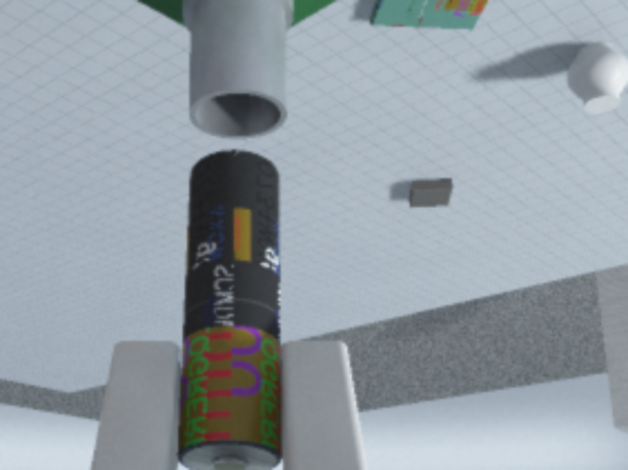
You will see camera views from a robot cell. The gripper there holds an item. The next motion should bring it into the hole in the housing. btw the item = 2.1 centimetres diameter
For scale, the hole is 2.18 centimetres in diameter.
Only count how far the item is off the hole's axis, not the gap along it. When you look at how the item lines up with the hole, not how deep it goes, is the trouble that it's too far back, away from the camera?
No
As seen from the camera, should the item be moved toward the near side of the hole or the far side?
far
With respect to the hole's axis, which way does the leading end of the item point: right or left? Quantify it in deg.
right, 1 deg
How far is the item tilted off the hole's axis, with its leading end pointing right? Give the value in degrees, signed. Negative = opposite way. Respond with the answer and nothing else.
1
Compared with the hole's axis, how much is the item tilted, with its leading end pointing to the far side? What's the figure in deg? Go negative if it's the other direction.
11
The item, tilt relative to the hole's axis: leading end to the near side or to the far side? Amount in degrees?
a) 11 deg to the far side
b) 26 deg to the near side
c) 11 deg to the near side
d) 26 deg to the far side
a
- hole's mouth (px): (238, 115)
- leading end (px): (234, 176)
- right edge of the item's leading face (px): (279, 177)
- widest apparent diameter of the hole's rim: 85 px
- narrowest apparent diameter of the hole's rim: 43 px
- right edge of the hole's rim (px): (280, 115)
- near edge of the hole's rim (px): (238, 93)
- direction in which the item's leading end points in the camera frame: [0.01, -0.88, 0.47]
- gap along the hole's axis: 22.8 mm
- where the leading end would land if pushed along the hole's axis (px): (234, 90)
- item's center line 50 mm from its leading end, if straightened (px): (234, 384)
